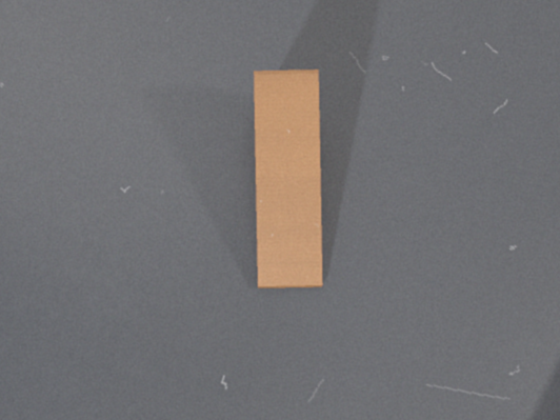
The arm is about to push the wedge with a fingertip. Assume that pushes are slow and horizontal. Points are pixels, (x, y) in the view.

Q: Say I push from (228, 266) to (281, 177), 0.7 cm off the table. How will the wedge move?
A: It slides, and turns counterclockwise by about 20° (seen from above).
